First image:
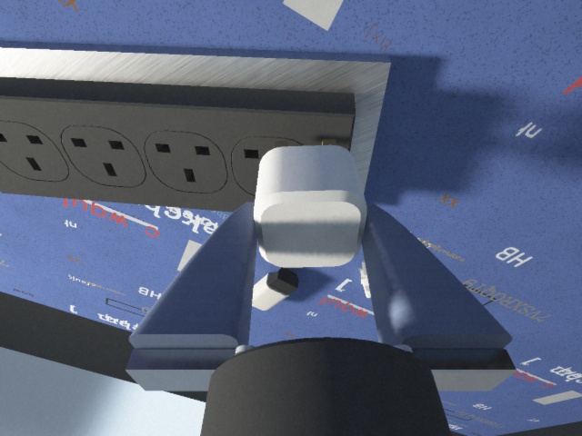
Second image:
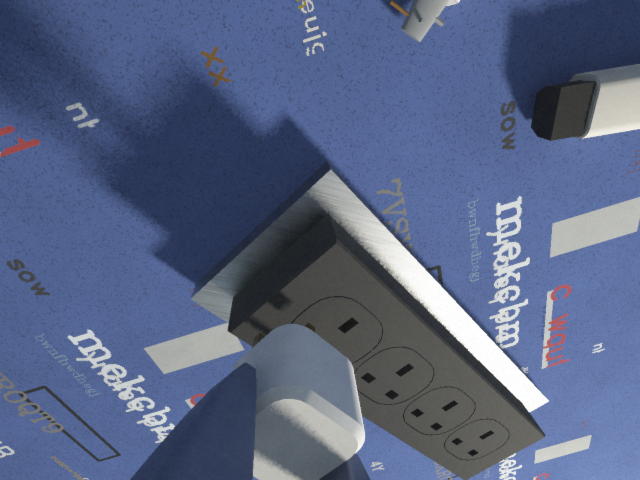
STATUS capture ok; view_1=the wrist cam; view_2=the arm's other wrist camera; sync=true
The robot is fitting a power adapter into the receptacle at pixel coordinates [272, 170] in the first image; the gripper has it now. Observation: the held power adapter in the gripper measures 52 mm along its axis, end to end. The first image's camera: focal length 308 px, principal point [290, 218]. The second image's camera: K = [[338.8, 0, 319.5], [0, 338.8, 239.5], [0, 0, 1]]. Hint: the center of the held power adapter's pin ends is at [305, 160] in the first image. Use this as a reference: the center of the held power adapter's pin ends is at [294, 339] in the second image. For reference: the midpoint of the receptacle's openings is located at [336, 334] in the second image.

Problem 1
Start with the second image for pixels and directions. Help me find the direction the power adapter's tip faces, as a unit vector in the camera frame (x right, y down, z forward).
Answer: [-0.04, -0.40, 0.92]
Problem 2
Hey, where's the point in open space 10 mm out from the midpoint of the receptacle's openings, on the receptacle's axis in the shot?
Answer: [340, 349]
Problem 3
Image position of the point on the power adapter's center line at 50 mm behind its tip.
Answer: [290, 441]
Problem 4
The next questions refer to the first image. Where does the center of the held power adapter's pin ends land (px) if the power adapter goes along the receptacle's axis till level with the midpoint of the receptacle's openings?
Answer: [306, 153]
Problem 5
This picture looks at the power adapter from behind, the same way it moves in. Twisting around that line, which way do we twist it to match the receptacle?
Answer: Clockwise.
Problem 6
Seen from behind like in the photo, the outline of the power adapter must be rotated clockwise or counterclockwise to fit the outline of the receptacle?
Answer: clockwise
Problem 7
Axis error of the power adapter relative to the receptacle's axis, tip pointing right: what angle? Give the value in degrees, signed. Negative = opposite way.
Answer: -7
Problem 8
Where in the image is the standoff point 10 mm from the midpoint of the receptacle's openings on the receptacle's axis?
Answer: [269, 181]
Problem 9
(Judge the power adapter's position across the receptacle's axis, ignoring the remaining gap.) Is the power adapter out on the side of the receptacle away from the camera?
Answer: No
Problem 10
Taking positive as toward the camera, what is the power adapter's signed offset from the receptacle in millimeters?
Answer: +15.0 mm
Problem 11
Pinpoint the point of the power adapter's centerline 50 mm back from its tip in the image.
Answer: [310, 233]
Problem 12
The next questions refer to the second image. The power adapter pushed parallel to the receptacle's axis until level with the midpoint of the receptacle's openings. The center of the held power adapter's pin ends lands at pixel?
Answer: [293, 329]
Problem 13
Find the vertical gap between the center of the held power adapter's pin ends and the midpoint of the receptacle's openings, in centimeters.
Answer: 0.61 cm
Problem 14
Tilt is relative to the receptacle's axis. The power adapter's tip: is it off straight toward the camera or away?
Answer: Away, by 6°.
